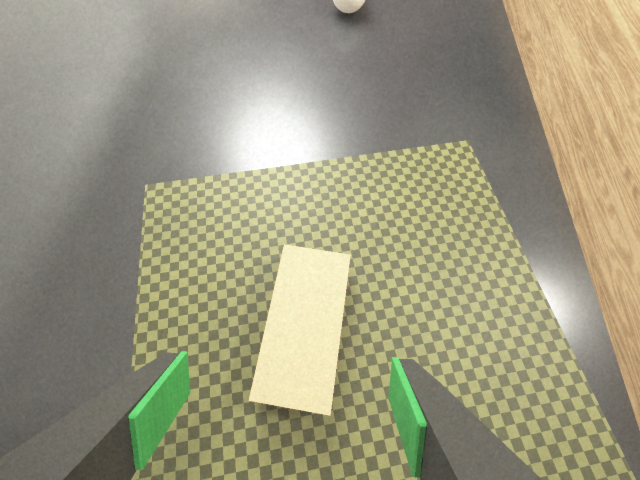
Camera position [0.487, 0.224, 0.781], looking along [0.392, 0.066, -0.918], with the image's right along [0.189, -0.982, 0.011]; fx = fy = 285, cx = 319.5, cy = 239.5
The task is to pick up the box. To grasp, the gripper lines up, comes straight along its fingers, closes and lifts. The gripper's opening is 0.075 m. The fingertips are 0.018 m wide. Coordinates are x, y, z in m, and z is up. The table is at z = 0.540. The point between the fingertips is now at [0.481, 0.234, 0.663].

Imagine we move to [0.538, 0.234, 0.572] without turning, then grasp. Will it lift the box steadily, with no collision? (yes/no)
yes

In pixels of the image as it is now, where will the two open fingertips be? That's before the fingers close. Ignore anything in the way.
[267, 285] and [367, 288]

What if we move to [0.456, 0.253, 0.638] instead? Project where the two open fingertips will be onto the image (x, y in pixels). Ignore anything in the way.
[148, 424] and [324, 429]

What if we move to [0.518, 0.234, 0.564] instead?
[262, 314] and [362, 317]

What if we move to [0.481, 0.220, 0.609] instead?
[253, 374] and [391, 378]

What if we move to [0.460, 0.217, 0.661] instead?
[217, 444] and [430, 450]

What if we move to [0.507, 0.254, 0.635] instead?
[194, 305] and [341, 309]

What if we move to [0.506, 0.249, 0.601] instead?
[221, 319] and [343, 323]

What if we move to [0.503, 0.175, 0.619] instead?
[343, 346] and [483, 350]

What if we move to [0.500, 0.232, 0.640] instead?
[227, 327] and [384, 331]
